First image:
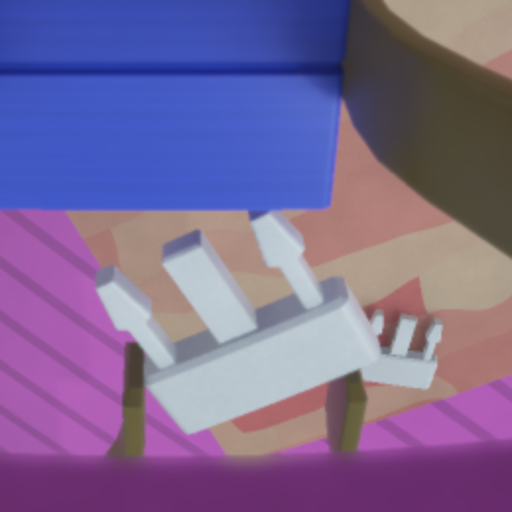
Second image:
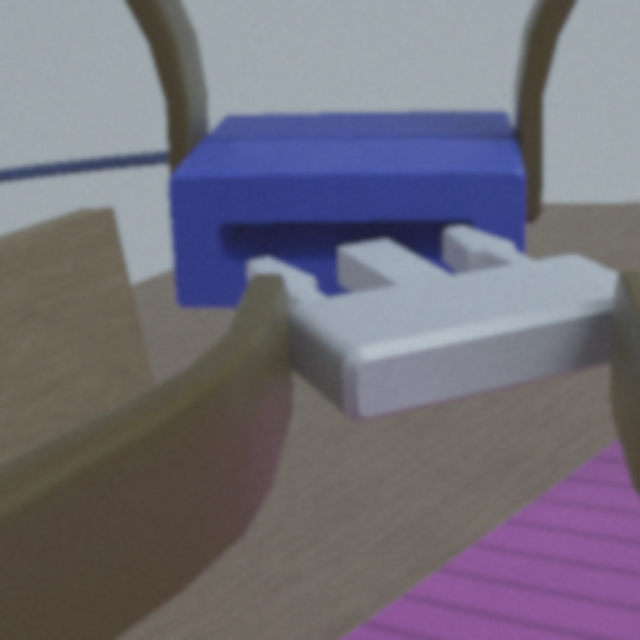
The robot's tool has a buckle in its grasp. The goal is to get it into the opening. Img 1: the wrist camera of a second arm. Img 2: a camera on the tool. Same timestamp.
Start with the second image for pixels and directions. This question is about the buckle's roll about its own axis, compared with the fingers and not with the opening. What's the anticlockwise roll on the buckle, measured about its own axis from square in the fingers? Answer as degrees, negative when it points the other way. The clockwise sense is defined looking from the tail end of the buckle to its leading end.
0
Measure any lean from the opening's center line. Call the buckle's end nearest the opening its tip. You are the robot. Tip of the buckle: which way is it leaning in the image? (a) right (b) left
b
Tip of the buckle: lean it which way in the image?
Right
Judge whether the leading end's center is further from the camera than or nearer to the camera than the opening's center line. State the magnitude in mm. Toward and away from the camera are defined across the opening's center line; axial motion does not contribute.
1.5 mm nearer
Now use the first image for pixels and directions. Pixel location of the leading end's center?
(179, 243)
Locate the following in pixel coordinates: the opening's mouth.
(161, 175)
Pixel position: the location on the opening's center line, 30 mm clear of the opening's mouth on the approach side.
(161, 335)
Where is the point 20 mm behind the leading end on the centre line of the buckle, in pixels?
(241, 331)
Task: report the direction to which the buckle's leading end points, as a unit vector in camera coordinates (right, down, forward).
[-0.49, -0.79, -0.37]
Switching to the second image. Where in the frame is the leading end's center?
(361, 260)
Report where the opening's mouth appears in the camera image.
(346, 241)
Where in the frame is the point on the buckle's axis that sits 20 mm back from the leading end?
(443, 310)
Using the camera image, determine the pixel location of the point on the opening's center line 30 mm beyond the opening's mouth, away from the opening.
(324, 322)
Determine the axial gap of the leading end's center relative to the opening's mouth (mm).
11.3
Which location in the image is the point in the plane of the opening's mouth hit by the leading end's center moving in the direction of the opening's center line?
(366, 233)
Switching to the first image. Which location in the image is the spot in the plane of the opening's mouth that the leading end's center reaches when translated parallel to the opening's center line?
(180, 178)
